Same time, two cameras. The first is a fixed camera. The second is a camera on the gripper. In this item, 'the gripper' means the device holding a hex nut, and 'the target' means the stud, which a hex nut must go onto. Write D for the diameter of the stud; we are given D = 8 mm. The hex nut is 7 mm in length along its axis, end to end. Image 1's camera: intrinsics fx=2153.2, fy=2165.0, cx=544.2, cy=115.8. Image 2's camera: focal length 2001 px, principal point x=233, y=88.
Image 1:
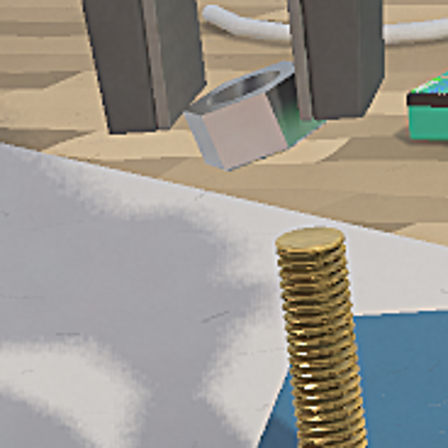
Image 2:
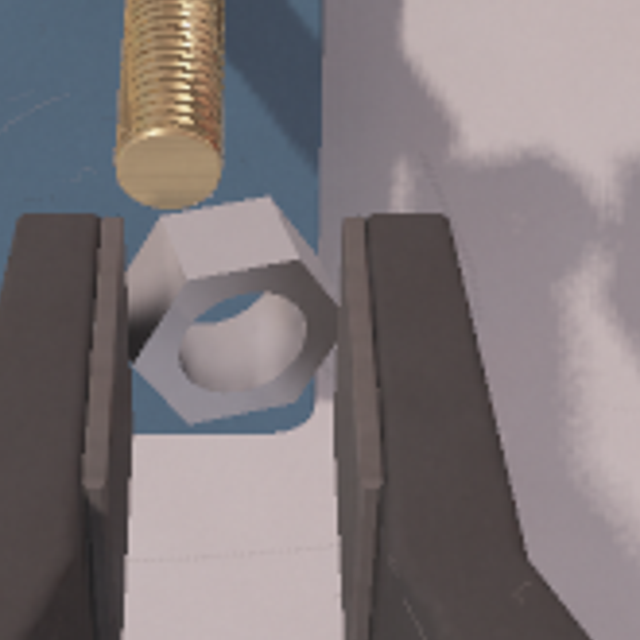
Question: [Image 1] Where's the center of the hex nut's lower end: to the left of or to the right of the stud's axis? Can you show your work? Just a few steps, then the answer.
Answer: Leading end at x=267, y=143, stud at x=309, y=236
Gap along the axis ≈ 11.0 mm
Pushed straight on, it lands at x=279, y=239
Its miss has a component of 30.6 px to the left
Scale that way ≈ 9.07 px/mm
Offset = 30.6 / 9.07 = 3.4 mm
=> Left

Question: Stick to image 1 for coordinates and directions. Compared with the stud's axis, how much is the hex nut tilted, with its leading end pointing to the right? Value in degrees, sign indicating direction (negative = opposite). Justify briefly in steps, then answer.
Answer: Leading end at x=267, y=143
10 mm back along its center line: x=231, y=60
If it were straight, that would be at x=257, y=54
The difference has a component of 26.2 px to the left
At about 9.29 px/mm, that's 26.2 / 9.29 = 2.8 mm
Its back end leans asin(2.8 / 10) = 16° that way, so its leading end points to the right
=> 16

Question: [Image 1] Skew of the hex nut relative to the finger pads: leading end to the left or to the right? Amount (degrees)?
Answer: 16 degrees right
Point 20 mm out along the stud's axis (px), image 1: x=289, y=60
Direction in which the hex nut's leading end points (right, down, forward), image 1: [0.36, 0.90, 0.25]
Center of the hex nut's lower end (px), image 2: x=214, y=276
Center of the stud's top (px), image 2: x=168, y=172
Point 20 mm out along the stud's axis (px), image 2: x=160, y=377
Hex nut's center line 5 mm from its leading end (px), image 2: x=235, y=325
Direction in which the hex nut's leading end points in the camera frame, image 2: [-0.28, -0.57, 0.77]
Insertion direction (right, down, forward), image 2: [0.00, -0.63, 0.78]
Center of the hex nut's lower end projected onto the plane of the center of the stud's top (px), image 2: x=215, y=169

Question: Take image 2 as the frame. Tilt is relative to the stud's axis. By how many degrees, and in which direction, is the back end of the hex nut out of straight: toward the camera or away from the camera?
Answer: 3°, toward the camera

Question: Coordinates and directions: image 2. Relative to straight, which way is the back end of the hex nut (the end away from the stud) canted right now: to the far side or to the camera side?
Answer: Camera side
